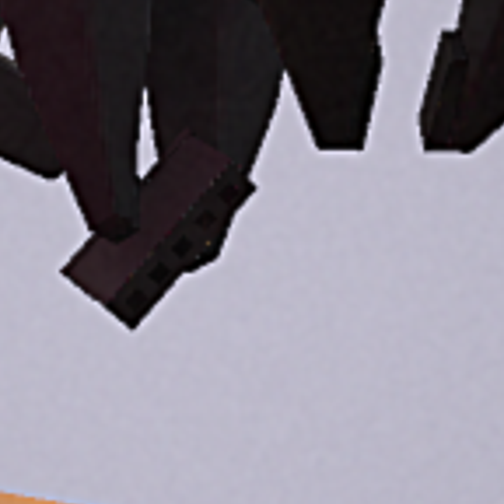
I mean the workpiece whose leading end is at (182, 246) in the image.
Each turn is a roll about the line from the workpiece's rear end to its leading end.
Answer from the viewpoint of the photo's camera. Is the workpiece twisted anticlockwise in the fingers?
No

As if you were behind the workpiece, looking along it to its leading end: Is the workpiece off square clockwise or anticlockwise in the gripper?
Anticlockwise

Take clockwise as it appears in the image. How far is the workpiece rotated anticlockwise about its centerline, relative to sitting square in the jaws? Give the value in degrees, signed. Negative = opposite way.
-16.2

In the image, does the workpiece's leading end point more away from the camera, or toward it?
Toward
